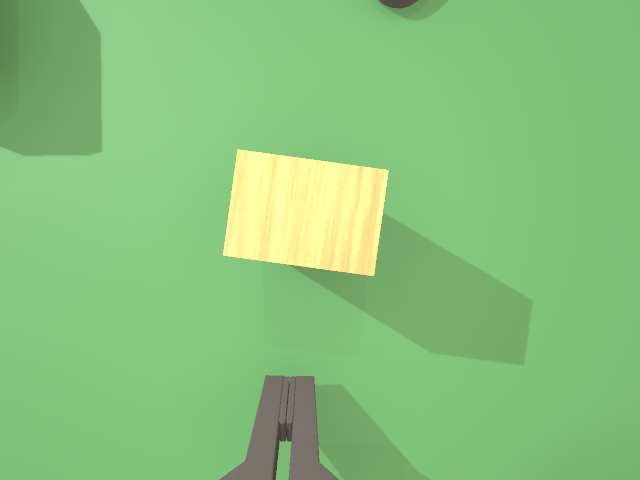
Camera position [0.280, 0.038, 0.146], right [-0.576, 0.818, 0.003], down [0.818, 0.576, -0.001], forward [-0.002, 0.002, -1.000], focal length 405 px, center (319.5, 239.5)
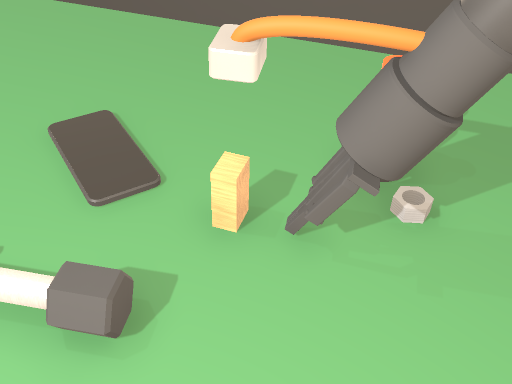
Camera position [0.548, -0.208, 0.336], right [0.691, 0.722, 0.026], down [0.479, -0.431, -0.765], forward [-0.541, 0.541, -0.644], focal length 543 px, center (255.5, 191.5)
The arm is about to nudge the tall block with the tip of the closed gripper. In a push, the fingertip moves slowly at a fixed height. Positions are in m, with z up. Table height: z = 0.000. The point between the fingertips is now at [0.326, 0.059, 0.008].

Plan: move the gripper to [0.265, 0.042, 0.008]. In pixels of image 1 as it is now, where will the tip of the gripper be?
[353, 210]

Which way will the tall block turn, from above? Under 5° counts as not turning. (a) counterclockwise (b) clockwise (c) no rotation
a

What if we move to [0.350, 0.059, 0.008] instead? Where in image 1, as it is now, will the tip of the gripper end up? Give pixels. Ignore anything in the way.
[250, 442]

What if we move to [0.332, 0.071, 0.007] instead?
[309, 420]
